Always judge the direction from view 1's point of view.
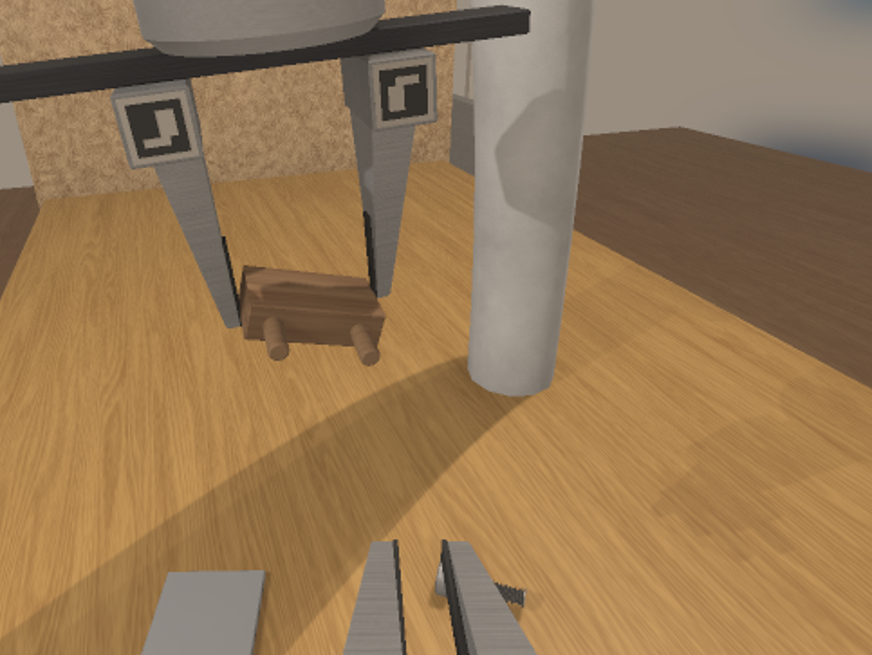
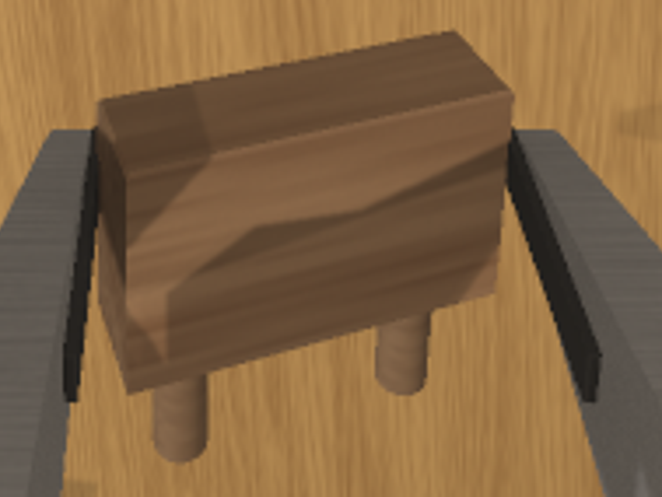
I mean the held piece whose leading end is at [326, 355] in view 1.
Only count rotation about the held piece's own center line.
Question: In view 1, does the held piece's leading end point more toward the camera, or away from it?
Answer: toward
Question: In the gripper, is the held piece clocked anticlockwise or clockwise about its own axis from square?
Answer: clockwise
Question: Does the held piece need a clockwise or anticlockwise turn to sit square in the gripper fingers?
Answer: anticlockwise
